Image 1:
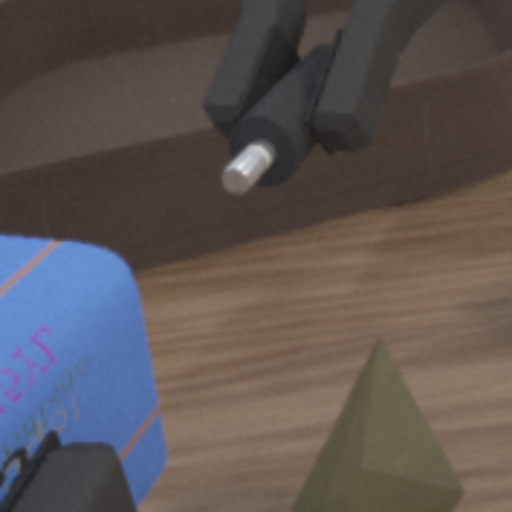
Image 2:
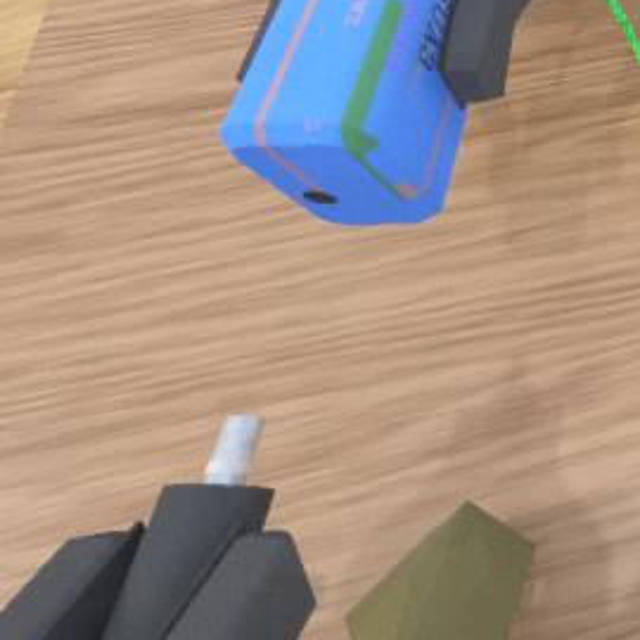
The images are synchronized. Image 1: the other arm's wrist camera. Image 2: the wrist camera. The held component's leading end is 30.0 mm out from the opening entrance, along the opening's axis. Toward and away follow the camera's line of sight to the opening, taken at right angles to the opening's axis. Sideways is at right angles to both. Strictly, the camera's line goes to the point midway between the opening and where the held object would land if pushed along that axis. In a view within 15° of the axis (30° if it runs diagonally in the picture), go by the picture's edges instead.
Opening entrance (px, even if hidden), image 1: x=113, y=375
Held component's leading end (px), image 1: x=235, y=181
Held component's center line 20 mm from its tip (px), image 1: x=302, y=107
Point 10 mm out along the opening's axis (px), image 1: x=171, y=307
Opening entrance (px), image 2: x=320, y=197
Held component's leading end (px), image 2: x=246, y=418
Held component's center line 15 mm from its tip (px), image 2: x=192, y=570
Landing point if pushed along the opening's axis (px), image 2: x=329, y=187
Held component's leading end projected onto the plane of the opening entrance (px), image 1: x=80, y=346

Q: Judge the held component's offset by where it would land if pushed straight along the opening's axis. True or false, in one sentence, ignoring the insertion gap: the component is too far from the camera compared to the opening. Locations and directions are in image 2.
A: False, it is not too far from the camera.

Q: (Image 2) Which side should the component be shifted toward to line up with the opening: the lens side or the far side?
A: the far side

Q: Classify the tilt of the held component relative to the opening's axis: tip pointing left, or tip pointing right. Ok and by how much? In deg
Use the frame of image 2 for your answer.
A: 0°
